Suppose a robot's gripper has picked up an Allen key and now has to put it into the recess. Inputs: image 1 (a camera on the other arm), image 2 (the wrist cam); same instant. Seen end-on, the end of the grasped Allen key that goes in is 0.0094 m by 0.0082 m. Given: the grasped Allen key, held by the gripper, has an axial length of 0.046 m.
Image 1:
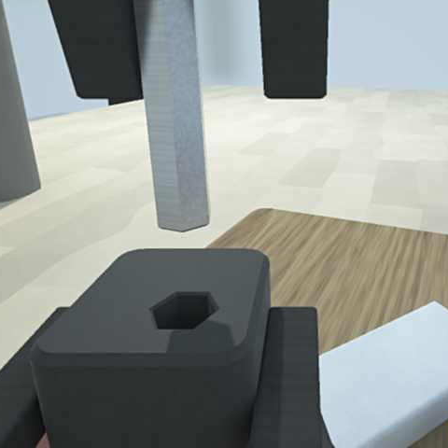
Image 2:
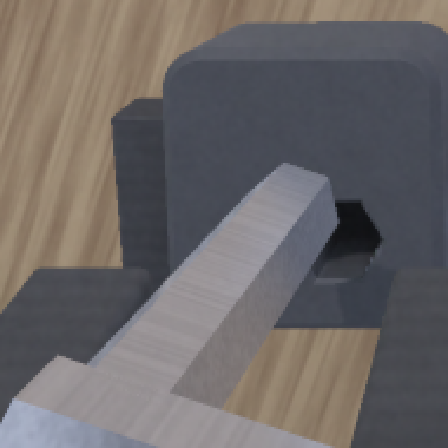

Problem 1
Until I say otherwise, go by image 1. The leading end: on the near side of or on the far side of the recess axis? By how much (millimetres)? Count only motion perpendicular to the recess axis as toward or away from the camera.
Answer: far side, 8.3 mm

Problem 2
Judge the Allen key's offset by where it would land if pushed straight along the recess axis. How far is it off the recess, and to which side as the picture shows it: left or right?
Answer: 1.5 mm to the right

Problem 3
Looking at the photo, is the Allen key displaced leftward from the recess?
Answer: No

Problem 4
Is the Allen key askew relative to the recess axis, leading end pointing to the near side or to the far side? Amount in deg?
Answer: 0 deg

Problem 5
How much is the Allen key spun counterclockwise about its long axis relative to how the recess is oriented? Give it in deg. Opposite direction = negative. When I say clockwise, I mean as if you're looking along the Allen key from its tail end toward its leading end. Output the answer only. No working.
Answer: -19

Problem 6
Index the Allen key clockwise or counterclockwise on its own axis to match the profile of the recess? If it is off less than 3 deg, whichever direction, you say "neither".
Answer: counterclockwise
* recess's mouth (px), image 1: (184, 308)
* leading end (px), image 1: (185, 222)
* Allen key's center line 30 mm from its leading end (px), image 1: (169, 37)
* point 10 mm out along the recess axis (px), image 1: (178, 251)
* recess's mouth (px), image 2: (337, 241)
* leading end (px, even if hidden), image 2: (295, 205)
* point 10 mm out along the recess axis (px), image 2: (313, 280)
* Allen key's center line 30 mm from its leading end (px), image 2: (174, 360)
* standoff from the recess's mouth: 11.1 mm
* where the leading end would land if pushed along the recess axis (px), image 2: (323, 169)
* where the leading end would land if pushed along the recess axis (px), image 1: (190, 280)
